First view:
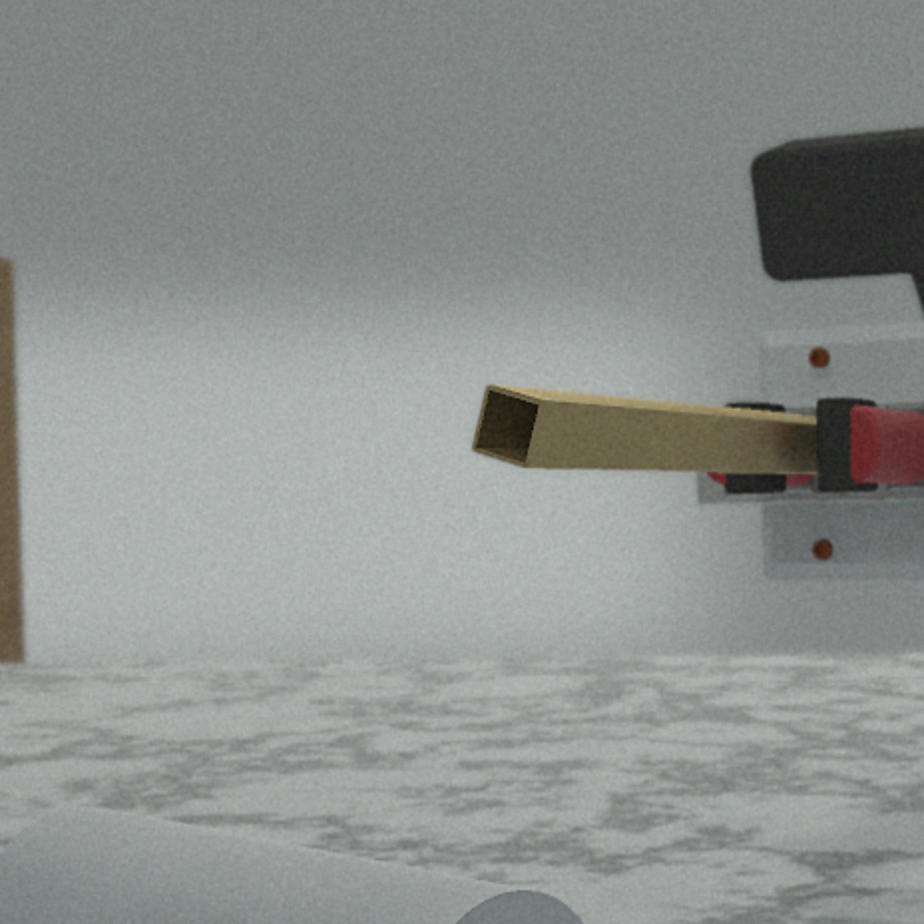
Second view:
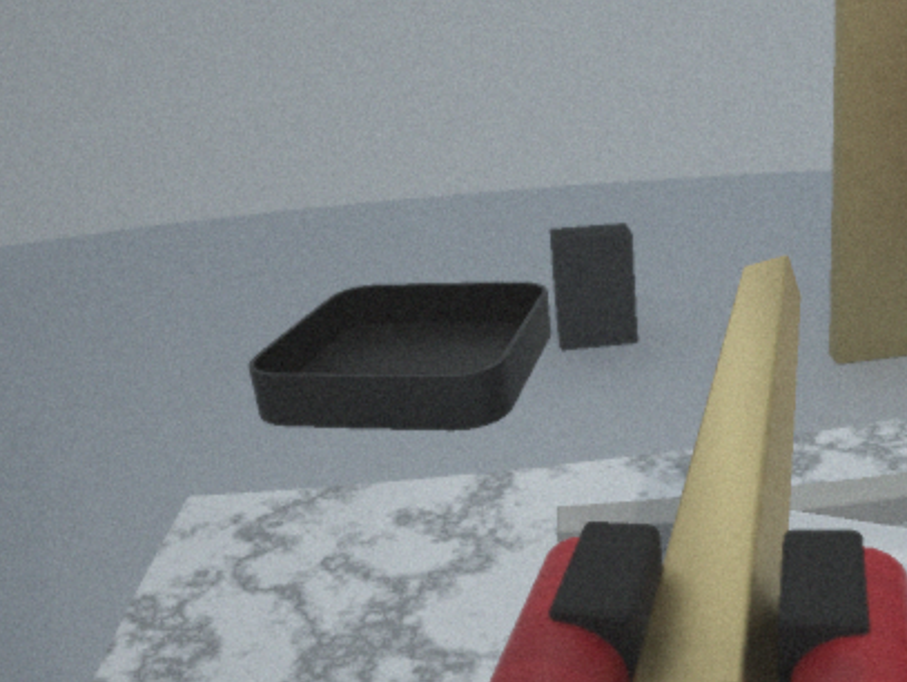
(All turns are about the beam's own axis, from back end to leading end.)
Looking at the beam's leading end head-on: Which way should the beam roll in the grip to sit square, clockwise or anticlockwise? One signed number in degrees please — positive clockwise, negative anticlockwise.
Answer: -17
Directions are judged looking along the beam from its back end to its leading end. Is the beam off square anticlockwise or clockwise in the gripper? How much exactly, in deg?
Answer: Anticlockwise, 17°
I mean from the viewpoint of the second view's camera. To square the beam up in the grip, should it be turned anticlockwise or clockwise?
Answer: Clockwise
